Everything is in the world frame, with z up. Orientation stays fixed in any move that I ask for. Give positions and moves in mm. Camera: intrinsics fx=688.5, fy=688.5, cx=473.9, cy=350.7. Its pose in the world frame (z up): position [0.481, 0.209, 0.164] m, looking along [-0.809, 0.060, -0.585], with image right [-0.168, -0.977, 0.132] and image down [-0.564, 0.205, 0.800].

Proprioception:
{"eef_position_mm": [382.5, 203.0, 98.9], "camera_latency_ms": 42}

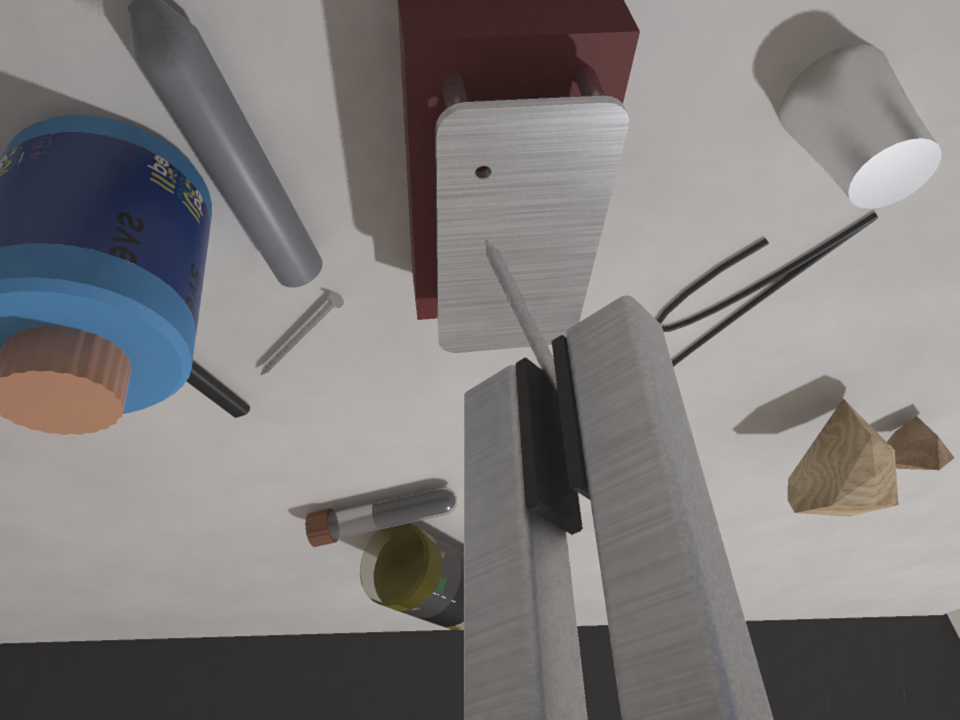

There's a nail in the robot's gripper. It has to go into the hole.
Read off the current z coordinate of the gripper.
98.9 mm
